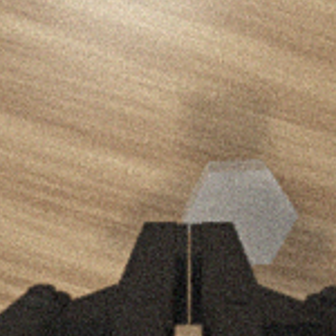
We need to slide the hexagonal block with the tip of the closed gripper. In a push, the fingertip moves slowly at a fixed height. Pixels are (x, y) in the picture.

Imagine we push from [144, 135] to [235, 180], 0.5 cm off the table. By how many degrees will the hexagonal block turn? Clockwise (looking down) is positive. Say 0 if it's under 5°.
33
